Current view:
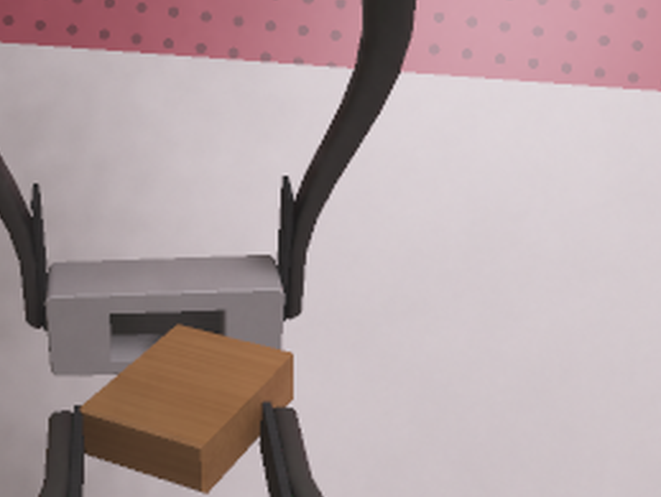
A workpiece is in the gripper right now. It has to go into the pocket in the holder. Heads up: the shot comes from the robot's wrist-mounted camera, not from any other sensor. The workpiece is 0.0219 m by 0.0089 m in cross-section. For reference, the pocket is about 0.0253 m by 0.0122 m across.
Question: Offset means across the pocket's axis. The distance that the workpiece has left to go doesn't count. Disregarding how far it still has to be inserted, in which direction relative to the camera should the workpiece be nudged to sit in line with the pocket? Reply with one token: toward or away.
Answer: away
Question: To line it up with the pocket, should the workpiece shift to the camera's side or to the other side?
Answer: the other side
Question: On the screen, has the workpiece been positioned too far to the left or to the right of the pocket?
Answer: It has been positioned too far to the right.
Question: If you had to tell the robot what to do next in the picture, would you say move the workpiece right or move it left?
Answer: I'd say move it left.
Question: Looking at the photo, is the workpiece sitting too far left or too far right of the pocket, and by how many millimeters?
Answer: Too far right, 12.4 mm
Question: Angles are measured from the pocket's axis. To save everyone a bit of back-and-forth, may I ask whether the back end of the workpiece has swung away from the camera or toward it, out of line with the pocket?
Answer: Toward
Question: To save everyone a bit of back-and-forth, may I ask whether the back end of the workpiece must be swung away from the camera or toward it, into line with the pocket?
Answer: Away
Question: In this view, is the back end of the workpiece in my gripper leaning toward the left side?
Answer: Yes
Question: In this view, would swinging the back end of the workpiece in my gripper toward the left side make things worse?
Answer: Yes
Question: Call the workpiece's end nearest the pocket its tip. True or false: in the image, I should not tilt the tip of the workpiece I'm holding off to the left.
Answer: False
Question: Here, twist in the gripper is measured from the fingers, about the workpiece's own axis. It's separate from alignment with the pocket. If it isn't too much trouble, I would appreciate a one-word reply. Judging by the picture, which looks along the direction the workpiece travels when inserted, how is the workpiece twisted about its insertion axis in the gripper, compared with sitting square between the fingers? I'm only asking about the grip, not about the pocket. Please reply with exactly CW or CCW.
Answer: CCW
